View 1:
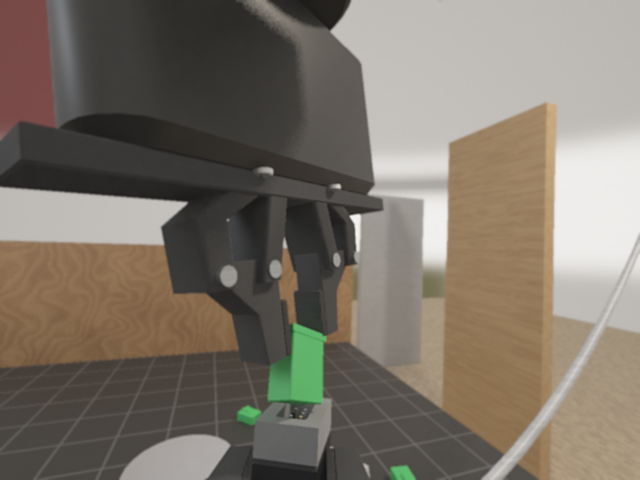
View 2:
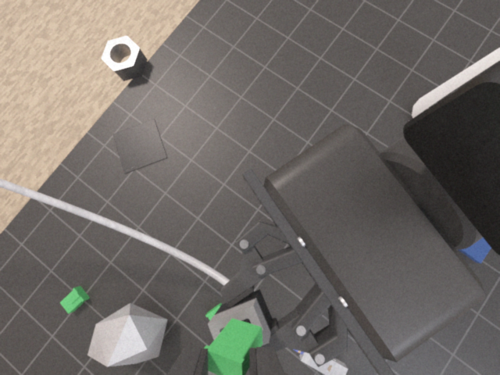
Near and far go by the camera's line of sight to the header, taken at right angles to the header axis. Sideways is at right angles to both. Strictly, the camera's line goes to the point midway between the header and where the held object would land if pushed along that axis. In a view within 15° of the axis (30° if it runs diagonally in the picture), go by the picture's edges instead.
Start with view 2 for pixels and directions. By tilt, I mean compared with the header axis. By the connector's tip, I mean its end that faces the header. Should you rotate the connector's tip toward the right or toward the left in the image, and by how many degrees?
Toward the left, 10°

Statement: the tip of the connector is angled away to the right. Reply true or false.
true

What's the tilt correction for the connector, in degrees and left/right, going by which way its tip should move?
10° left

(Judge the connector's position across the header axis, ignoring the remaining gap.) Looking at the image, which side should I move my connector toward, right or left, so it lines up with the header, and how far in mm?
Left, 3.4 mm

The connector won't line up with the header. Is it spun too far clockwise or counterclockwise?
It's spun 25° too far clockwise.

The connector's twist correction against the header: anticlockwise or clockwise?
The twist correction is anticlockwise.

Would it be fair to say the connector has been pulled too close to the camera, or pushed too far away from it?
pulled

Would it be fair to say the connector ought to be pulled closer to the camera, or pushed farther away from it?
pushed

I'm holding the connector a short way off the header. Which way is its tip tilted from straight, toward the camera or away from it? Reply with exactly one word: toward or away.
toward

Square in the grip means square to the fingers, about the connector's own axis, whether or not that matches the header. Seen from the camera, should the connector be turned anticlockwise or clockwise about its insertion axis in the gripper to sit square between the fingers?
Clockwise

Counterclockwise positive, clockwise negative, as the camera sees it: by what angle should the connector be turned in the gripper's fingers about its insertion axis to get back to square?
-3°
